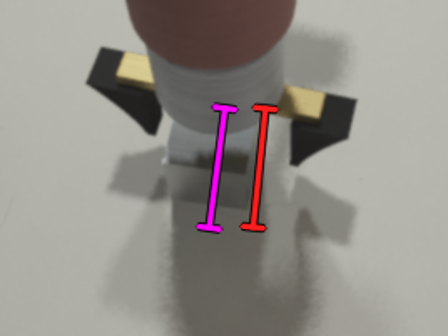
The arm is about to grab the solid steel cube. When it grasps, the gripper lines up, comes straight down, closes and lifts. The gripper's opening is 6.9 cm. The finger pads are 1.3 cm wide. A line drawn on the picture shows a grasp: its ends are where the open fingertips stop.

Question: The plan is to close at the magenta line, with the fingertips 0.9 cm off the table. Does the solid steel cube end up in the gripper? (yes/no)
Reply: yes
